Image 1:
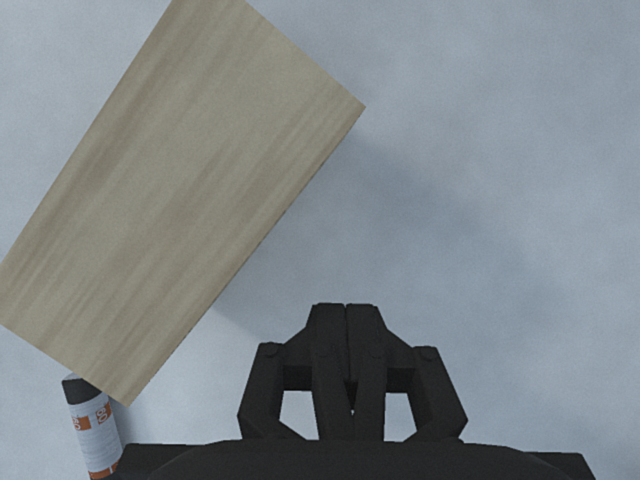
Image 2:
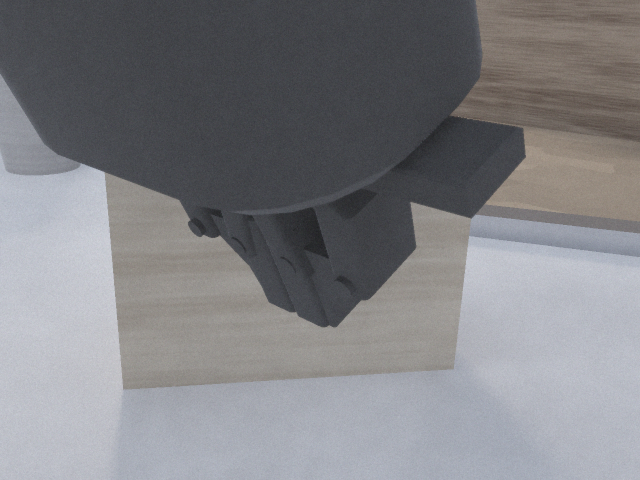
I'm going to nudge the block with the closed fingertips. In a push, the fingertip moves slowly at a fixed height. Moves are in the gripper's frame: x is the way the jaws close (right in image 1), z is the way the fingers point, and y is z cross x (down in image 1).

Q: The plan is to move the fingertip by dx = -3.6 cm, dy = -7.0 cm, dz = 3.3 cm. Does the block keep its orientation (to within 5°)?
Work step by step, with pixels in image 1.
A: The push goes from [343, 318] to [235, 78].
In image 1, it goes mostly up.
The center of mass is at [206, 200]. Projected to the push's height, it's at [195, 203].
The push's line passes right of the center of mass.
Pushing up, right of the center of mass, turns it counterclockwise.
Answer: No.

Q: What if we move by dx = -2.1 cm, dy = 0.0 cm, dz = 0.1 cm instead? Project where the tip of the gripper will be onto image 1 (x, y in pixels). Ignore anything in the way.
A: [284, 315]

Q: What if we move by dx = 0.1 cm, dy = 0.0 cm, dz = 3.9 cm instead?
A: [341, 250]

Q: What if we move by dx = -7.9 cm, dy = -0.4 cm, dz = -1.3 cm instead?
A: [90, 337]

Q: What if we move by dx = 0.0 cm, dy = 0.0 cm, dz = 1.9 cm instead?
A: [341, 280]

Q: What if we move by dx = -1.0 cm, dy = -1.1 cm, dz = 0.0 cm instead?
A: [317, 296]

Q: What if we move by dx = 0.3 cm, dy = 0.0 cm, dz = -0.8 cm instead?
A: [354, 336]

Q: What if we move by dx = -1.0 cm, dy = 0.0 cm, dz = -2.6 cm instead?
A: [314, 389]
